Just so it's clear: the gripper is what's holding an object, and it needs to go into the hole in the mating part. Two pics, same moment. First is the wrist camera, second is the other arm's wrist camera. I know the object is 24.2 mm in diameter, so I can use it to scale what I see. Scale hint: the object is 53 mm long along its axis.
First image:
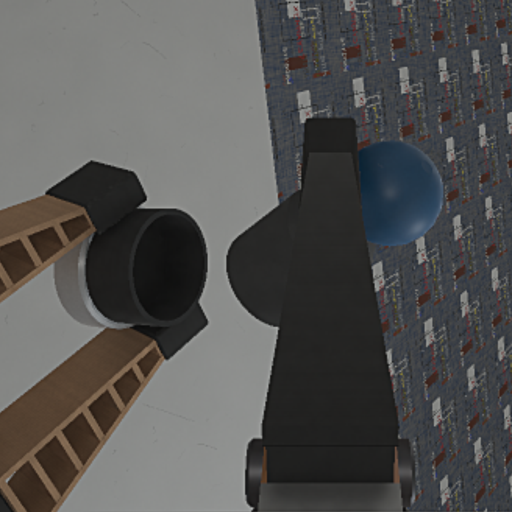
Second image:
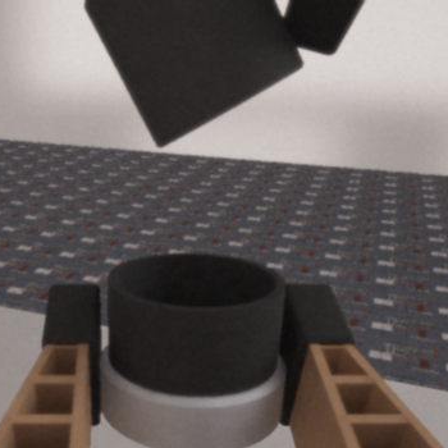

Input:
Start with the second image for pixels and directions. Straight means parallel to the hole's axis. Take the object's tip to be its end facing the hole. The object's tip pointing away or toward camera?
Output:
toward

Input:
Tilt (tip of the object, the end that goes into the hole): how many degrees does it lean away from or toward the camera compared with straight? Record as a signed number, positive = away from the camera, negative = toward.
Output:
-4°

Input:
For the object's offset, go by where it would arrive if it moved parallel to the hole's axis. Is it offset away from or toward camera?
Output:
Away

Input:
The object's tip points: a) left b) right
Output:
b
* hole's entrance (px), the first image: x=170, y=266
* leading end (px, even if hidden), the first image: x=267, y=278
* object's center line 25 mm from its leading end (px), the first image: x=337, y=230
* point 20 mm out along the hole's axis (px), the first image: x=236, y=269
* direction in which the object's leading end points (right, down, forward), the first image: [-0.64, 0.53, 0.56]
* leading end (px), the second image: x=229, y=109
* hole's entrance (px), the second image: x=195, y=278
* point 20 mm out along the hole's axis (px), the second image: x=201, y=152
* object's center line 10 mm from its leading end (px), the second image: x=198, y=47
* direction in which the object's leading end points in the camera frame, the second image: [0.49, 0.85, 0.20]
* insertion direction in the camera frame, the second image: [0.00, 0.93, 0.37]
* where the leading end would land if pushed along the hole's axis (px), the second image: x=219, y=274
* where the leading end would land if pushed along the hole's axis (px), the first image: x=181, y=274

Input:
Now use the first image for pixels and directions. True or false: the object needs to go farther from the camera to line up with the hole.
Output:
False
